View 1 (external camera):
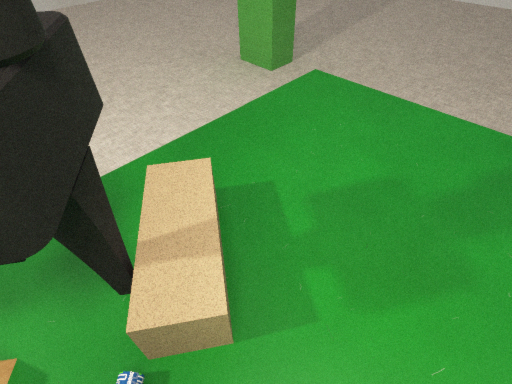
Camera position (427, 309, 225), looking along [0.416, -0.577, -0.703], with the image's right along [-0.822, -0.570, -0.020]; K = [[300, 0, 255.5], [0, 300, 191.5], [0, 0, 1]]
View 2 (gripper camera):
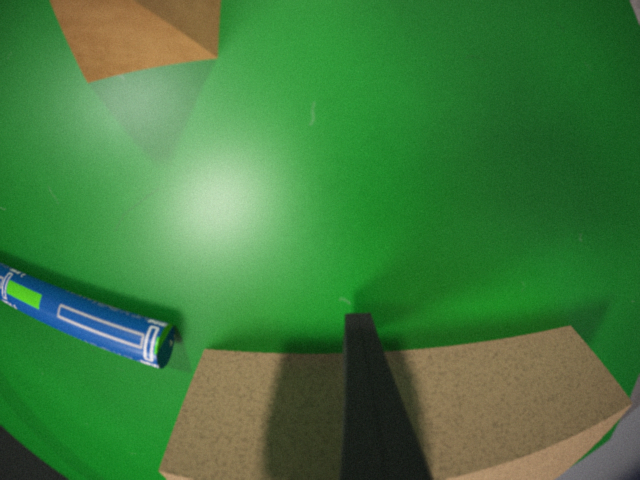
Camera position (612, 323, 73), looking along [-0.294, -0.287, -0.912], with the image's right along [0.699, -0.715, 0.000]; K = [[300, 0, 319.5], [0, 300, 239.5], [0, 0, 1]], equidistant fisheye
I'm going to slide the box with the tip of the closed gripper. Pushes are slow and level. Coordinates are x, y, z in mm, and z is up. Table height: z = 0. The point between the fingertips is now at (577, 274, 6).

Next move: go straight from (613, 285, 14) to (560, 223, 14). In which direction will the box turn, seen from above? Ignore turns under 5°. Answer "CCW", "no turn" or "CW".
no turn
